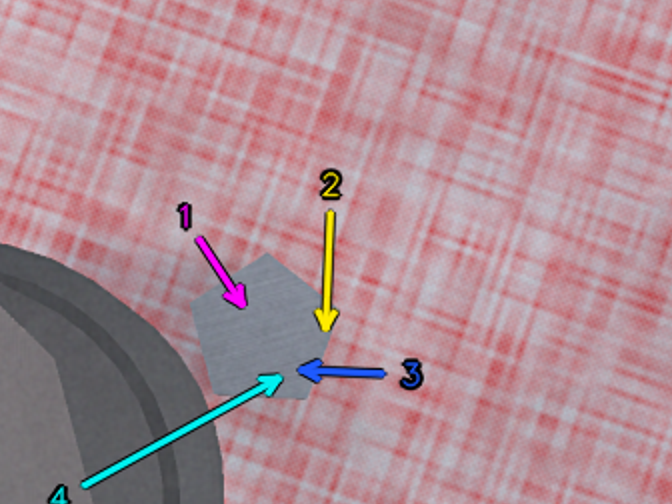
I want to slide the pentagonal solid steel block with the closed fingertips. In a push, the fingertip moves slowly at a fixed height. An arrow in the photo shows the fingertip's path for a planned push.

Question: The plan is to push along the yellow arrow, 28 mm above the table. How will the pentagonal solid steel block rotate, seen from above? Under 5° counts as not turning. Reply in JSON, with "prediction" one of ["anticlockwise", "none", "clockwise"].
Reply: {"prediction": "clockwise"}
